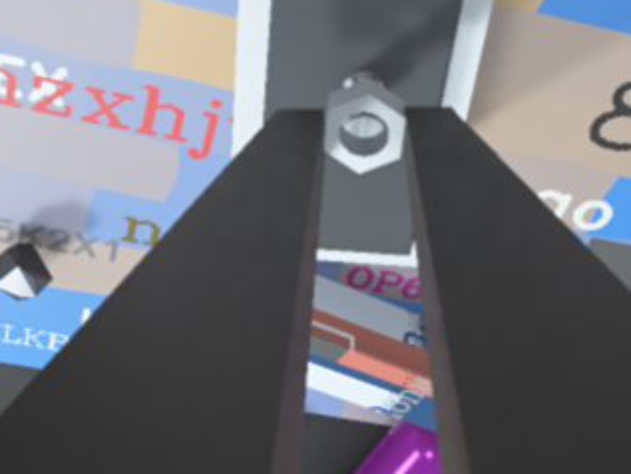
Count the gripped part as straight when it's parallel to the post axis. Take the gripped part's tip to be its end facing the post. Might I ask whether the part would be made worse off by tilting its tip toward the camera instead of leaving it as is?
No

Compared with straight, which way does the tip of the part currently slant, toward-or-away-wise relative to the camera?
Away from the camera

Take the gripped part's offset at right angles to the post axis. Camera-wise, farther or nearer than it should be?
Nearer

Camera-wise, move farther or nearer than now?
Farther
